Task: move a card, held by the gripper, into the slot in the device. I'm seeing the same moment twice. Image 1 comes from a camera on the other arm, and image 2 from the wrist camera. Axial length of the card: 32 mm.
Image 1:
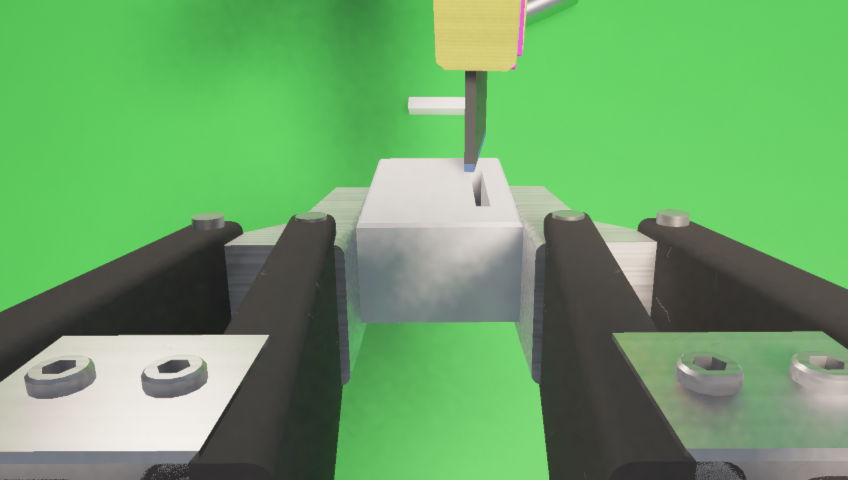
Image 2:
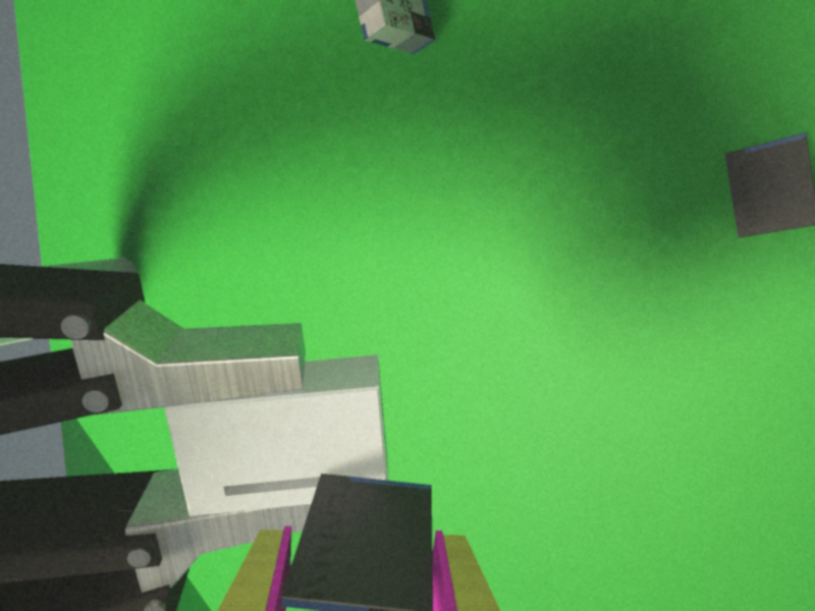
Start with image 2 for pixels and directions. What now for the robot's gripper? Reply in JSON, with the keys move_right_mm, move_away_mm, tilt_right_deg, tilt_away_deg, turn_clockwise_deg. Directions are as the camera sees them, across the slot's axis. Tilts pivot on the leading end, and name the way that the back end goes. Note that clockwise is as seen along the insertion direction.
{"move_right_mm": -20.2, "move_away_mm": 4.0, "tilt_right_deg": 6, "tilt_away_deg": -1, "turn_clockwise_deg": -9}
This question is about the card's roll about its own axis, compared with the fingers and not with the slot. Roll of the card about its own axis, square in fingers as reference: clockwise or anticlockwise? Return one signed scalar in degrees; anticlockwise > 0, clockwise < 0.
0
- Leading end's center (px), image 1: (475, 153)
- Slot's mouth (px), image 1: (478, 186)
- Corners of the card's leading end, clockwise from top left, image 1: (476, 135), (485, 136), (474, 172), (464, 172)
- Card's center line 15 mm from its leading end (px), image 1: (477, 85)
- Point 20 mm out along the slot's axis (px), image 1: (480, 79)
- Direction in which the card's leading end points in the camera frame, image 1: [0.01, 0.89, 0.45]
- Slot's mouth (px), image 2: (281, 485)
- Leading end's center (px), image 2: (375, 482)
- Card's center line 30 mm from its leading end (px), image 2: (358, 599)
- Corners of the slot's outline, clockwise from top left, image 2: (223, 486), (336, 474), (338, 484), (225, 496)
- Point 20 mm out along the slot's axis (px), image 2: (262, 555)
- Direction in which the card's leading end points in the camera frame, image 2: [0.04, -0.30, 0.95]
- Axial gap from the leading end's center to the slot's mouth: 1.6 mm
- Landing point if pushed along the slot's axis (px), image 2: (375, 477)
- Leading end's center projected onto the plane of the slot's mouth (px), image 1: (475, 160)
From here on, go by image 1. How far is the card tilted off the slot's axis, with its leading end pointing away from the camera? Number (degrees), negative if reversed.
6
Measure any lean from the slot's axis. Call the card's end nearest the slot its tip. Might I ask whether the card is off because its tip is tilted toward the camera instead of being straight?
No
